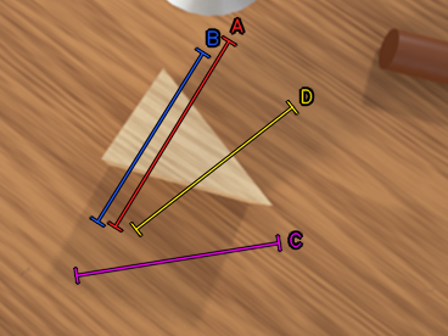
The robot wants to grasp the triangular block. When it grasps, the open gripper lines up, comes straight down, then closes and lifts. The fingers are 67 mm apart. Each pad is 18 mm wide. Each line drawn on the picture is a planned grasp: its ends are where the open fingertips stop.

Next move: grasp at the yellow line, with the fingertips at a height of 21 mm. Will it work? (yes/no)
yes
